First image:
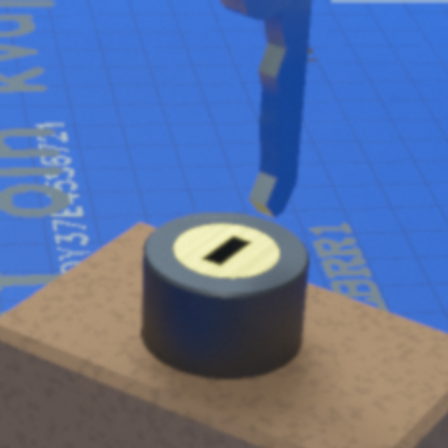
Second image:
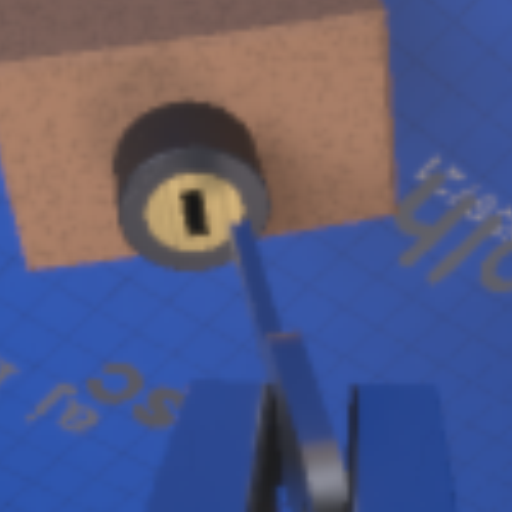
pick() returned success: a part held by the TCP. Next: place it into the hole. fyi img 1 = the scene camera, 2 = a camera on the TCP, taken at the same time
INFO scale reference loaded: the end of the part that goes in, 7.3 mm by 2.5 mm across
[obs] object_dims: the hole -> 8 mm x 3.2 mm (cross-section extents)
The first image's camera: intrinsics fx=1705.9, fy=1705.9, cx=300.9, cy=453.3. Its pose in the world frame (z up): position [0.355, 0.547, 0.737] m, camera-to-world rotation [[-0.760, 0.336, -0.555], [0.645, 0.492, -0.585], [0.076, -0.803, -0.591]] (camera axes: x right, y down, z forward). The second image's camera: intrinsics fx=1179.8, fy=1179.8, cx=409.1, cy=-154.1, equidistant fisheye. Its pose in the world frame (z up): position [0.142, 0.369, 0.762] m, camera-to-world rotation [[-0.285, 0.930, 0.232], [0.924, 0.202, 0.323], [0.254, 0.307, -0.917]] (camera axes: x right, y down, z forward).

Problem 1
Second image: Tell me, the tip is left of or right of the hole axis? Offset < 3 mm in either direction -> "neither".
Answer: right
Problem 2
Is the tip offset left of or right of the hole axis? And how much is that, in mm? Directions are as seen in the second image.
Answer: right, 5.3 mm
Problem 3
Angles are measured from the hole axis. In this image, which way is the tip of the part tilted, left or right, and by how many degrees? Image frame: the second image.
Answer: Left, 2 degrees
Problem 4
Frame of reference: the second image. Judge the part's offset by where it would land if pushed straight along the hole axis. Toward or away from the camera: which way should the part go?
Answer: Away from the camera
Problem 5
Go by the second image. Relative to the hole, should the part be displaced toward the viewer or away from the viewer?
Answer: Away from the viewer
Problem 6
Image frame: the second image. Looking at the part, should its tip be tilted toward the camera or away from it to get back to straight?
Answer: away
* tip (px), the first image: [271, 211]
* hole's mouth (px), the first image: [226, 250]
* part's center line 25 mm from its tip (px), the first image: [284, 26]
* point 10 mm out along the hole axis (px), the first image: [230, 180]
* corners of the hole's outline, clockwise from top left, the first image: [199, 259], [232, 234], [253, 242], [220, 267]
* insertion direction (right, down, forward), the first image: [-0.08, 0.80, 0.59]
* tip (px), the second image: [237, 228]
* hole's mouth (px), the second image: [194, 213]
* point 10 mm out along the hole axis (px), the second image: [202, 256]
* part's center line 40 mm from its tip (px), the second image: [304, 457]
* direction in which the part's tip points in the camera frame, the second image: [-0.29, -0.36, 0.89]
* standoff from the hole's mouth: 6.9 mm
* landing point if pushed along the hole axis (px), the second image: [231, 199]
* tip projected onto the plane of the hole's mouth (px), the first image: [267, 259]
